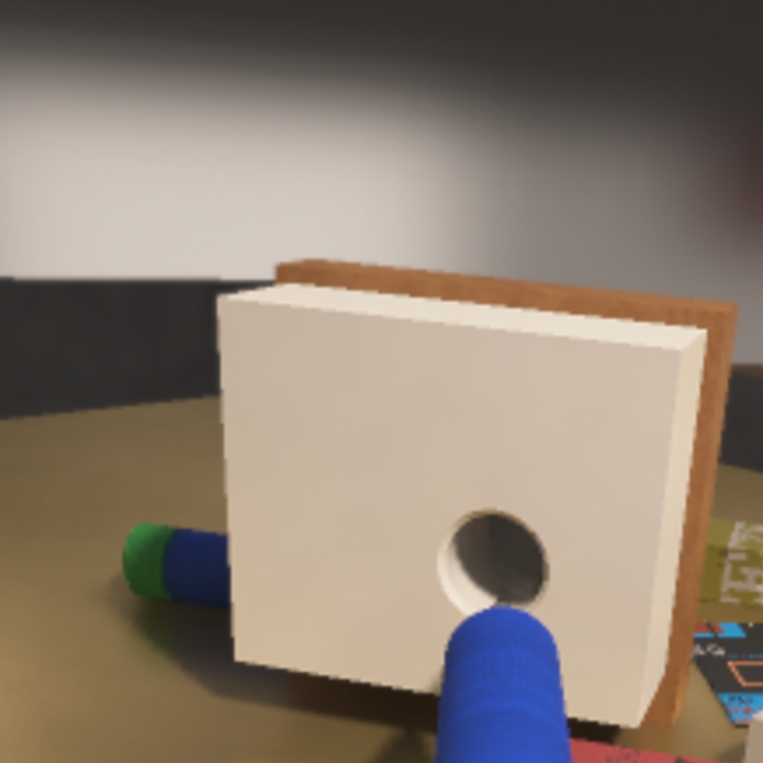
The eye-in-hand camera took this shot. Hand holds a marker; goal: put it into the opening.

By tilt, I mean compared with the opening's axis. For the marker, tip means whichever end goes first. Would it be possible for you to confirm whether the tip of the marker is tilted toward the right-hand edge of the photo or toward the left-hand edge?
It is tilted toward the left-hand edge.
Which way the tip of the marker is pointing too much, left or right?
It points too much to the left.
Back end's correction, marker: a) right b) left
b
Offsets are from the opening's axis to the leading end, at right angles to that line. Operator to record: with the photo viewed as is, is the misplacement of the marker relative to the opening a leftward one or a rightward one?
Rightward
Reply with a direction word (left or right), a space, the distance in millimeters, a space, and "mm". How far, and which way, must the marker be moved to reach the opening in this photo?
left 3.8 mm
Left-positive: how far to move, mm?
3.8 mm
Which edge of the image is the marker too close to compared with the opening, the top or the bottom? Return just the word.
bottom
